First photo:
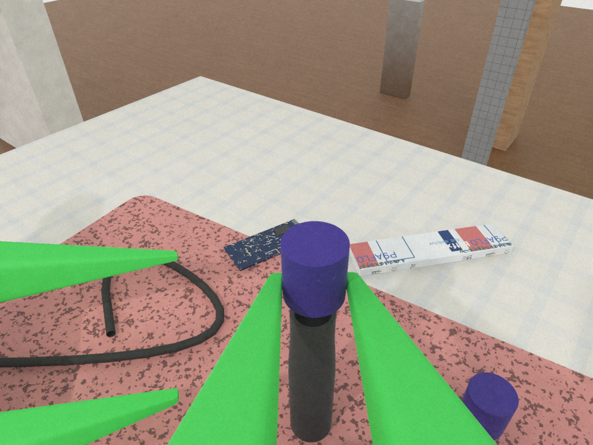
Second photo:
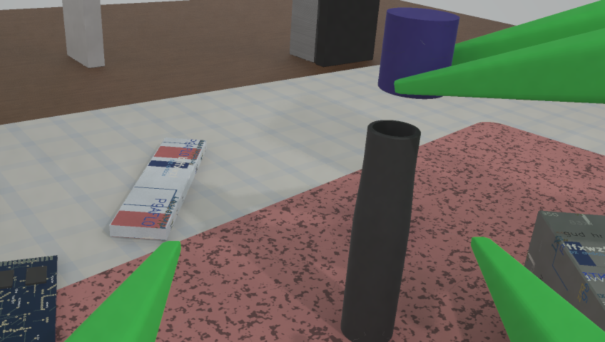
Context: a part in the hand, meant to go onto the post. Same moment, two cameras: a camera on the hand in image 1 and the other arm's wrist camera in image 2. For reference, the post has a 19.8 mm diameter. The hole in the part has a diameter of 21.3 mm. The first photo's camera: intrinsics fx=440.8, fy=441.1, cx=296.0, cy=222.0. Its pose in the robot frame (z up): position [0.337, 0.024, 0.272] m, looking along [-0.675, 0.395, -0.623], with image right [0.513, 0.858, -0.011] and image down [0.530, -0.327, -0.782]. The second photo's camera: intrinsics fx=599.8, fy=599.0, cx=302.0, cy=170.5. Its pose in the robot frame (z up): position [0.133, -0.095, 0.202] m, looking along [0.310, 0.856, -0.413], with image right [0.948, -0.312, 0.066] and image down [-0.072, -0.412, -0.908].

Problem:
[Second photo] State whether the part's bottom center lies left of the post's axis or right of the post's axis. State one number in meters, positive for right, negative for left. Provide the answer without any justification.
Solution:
+0.0042
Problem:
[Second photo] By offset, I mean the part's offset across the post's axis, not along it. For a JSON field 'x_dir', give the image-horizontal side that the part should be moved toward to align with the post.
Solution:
left
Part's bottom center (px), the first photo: (314, 293)
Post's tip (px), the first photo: (312, 311)
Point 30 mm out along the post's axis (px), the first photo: (313, 259)
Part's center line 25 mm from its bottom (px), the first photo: (315, 245)
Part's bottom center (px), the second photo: (411, 88)
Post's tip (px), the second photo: (394, 128)
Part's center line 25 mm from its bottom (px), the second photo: (422, 18)
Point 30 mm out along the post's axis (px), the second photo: (405, 48)
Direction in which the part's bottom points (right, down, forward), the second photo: [-0.07, 0.91, 0.41]
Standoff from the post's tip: 0.0158 m
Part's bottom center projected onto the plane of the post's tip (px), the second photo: (405, 130)
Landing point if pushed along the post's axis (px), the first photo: (313, 319)
